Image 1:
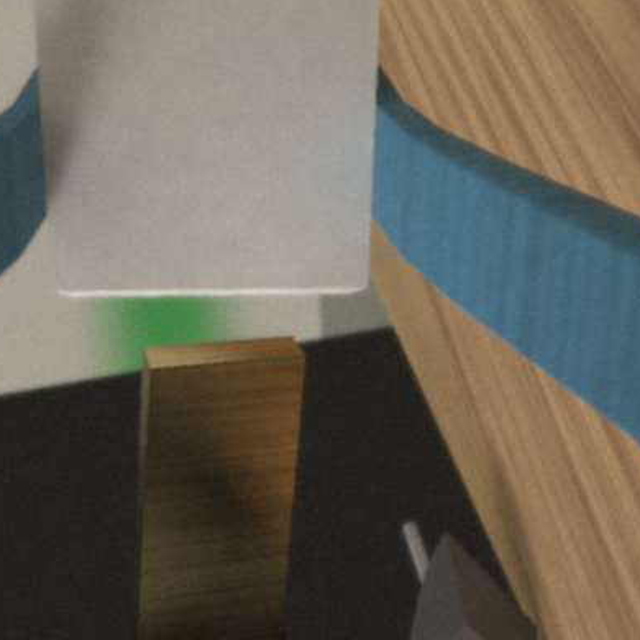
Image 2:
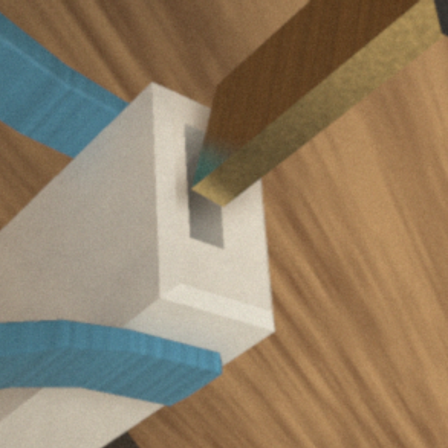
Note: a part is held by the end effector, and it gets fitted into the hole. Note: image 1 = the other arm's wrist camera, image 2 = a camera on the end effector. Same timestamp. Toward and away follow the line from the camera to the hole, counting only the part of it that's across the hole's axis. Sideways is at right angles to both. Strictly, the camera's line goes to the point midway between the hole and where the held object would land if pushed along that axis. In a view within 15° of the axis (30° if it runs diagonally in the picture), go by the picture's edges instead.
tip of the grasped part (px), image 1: x=224, y=351
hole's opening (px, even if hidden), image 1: x=221, y=274
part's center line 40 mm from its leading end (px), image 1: x=208, y=592
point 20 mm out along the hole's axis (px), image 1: x=222, y=398
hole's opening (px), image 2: x=203, y=185
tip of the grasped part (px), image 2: x=219, y=145
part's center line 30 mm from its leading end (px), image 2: x=343, y=41
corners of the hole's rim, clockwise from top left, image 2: x=183, y=122, x=216, y=137, x=224, y=249, x=189, y=237
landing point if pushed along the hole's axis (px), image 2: x=183, y=176
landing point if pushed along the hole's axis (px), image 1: x=223, y=288

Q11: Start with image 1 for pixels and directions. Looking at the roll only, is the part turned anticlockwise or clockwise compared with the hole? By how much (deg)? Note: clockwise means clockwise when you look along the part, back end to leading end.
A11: clockwise, 12.5 deg

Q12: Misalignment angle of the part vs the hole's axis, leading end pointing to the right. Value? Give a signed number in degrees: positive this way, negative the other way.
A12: 3.5

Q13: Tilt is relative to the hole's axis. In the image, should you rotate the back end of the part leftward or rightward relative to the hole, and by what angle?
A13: Rightward, 3.5°

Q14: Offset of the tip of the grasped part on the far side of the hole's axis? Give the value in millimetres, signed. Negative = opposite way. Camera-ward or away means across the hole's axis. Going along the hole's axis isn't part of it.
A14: -4

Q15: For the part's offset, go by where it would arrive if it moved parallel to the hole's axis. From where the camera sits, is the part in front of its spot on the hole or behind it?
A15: in front

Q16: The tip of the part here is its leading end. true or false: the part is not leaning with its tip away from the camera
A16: false

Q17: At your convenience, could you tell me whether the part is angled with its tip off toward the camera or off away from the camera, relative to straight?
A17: Away
